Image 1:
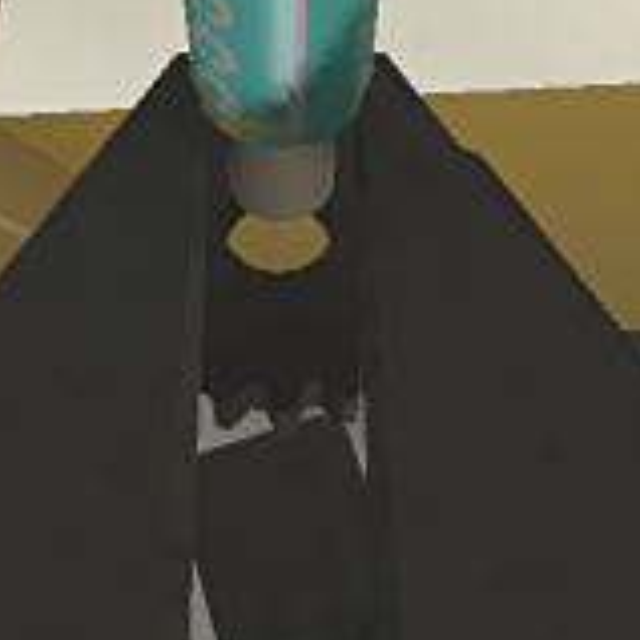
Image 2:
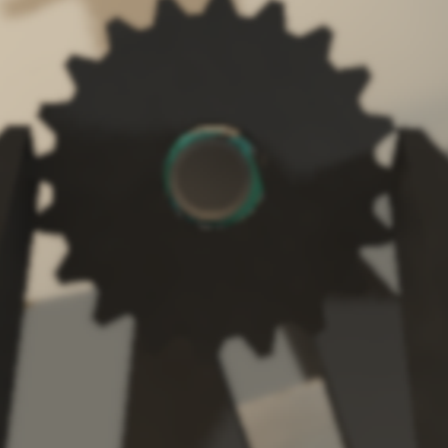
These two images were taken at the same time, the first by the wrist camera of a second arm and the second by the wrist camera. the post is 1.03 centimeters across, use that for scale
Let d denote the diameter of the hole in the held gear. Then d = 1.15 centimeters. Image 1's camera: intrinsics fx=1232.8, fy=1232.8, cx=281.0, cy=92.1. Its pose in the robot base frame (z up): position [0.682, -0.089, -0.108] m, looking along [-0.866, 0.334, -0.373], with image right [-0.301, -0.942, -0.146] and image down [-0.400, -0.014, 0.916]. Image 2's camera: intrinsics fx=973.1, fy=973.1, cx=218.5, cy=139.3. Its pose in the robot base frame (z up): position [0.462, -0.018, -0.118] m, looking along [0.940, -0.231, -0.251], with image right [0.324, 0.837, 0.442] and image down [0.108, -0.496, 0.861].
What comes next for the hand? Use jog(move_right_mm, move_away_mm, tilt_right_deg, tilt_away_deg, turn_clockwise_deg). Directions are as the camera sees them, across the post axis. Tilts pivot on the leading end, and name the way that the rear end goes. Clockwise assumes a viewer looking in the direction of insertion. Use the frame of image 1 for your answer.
jog(0.4, 0.2, 0, 0, 0)
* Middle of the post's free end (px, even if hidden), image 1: (281, 179)
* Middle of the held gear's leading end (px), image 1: (278, 220)
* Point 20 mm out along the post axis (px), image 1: (281, 267)
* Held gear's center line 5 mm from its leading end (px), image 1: (278, 242)
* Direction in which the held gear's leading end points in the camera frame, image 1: [0.00, -0.55, -0.84]
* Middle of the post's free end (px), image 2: (210, 178)
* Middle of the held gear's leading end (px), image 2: (214, 176)
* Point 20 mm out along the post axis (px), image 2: (210, 171)
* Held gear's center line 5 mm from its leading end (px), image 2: (214, 174)
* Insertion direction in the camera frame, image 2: [-0.01, 0.07, 1.00]
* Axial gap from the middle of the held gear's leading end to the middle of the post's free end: 8.3 mm
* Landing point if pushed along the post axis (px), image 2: (214, 178)
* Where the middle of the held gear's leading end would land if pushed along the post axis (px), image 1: (277, 181)
